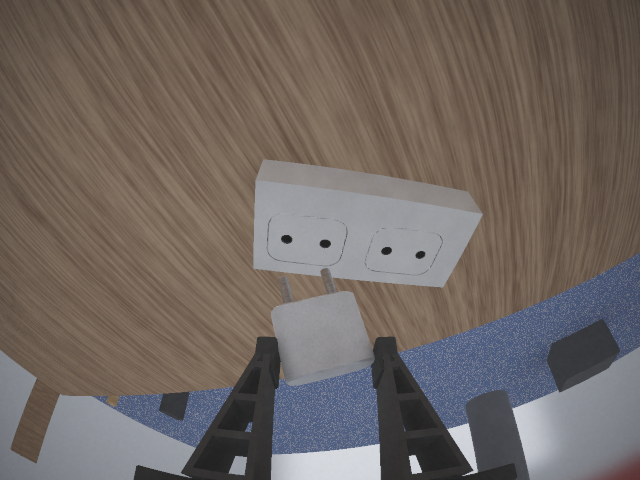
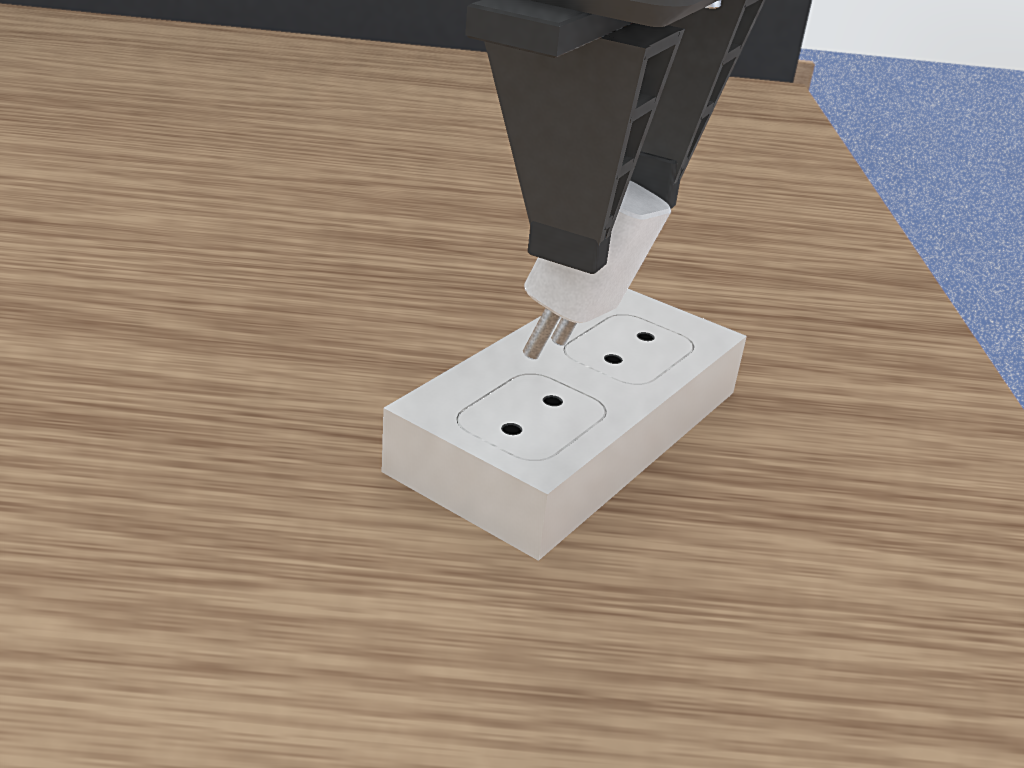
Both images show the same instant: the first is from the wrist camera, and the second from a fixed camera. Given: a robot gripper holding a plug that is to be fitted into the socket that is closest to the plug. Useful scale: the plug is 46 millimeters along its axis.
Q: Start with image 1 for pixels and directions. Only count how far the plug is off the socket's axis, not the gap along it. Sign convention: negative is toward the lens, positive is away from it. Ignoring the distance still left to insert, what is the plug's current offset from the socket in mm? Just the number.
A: 1
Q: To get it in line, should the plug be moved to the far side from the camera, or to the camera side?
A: To the camera side, 1 mm.
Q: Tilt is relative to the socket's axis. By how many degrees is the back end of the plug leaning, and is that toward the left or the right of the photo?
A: 16°, toward the right.
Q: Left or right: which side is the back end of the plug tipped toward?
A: Right
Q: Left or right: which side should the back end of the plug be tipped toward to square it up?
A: Left
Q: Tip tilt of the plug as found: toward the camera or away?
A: As found, the tip is tilted 15° toward the camera.
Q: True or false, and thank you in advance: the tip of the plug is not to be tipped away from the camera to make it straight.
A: False
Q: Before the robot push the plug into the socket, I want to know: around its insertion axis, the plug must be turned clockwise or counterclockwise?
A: Clockwise
